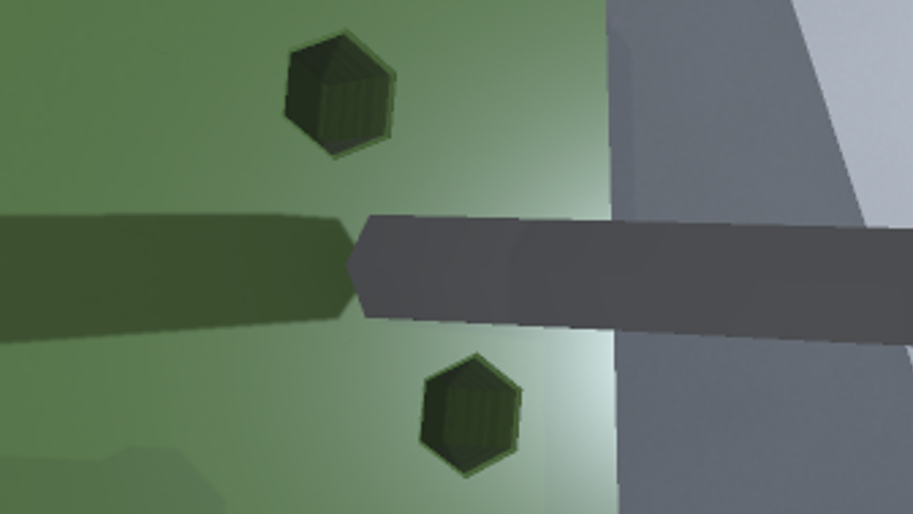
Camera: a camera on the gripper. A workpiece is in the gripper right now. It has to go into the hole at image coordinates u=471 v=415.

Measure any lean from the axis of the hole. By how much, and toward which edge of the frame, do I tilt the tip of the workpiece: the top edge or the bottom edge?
2° toward the bottom edge

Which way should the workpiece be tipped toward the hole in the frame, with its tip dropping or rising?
dropping

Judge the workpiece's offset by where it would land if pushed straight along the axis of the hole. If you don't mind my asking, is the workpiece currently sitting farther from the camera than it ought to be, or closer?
closer

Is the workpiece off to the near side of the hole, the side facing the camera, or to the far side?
near

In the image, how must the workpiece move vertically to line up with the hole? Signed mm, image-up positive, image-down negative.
-11.9 mm

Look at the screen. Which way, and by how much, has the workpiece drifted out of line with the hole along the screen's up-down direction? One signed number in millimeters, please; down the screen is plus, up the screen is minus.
-11.9 mm

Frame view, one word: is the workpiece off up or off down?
up

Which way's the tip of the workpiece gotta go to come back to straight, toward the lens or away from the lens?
Away

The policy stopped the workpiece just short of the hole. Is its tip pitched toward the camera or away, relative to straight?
Its tip is pitched toward the camera.

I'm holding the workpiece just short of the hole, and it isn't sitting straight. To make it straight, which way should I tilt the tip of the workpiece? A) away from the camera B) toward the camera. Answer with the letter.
A
